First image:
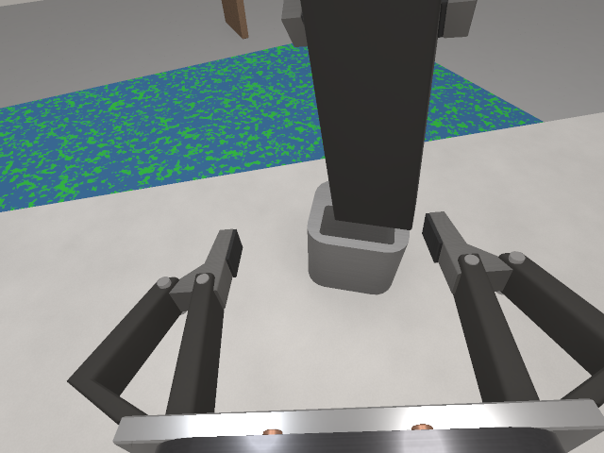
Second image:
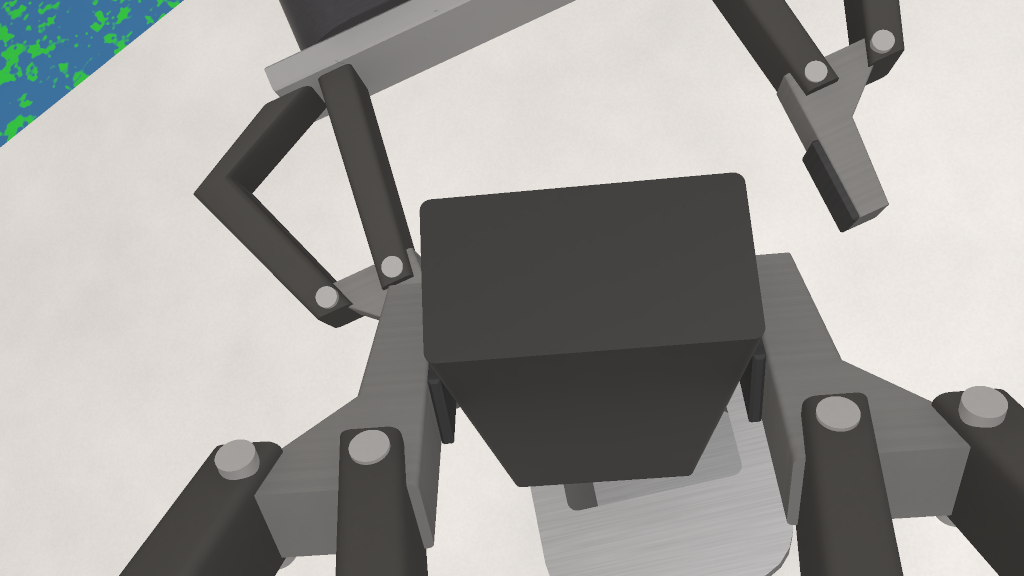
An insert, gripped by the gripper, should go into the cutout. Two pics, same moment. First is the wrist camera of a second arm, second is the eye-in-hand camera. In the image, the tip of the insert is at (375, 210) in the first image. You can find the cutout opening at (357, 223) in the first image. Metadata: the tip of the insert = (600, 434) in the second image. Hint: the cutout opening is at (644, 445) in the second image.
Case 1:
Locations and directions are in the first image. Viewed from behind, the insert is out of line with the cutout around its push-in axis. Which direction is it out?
Clockwise
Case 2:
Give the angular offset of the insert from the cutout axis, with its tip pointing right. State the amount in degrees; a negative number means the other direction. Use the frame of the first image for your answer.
9
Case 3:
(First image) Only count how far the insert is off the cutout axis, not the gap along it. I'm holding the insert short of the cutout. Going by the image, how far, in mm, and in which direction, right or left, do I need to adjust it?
7.3 mm, left
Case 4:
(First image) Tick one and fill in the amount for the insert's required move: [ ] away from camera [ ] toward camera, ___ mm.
Away from camera, 1.4 mm
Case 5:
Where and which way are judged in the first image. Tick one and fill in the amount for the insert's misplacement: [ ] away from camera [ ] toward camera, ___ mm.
Toward camera, 1.4 mm
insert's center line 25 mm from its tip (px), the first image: (374, 171)
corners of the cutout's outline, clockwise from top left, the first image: (325, 204), (395, 214), (394, 245), (318, 234)
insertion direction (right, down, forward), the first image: [0.02, 0.63, 0.77]
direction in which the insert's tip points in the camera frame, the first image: [0.17, 0.65, 0.74]
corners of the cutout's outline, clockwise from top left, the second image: (549, 418), (718, 377), (744, 473), (569, 512)
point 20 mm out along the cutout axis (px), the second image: (631, 432)
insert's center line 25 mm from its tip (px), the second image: (598, 411)
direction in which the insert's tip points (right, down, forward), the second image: [0.10, 0.31, 0.95]
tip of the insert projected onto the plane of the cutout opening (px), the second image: (610, 443)
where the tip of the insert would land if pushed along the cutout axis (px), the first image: (370, 228)
